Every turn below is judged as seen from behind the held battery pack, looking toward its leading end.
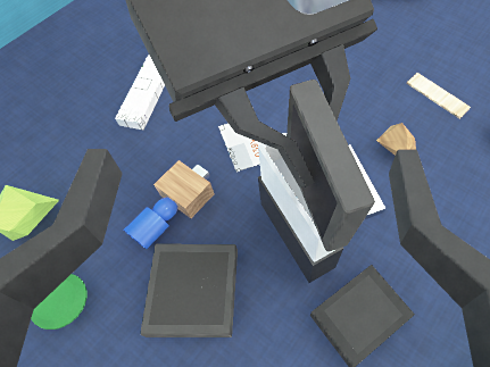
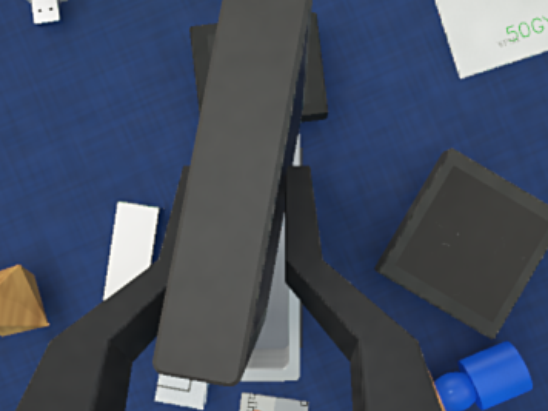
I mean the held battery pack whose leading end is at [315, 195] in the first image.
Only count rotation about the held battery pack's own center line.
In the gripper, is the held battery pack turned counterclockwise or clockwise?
clockwise

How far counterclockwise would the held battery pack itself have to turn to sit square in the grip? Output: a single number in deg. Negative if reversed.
+10
